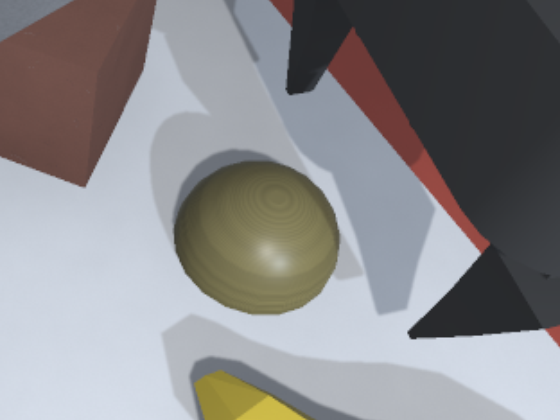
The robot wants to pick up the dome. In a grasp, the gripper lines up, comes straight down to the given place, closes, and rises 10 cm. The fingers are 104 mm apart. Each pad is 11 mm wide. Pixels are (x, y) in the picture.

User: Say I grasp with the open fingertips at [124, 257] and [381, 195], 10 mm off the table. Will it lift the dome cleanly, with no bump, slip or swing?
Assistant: Yes.
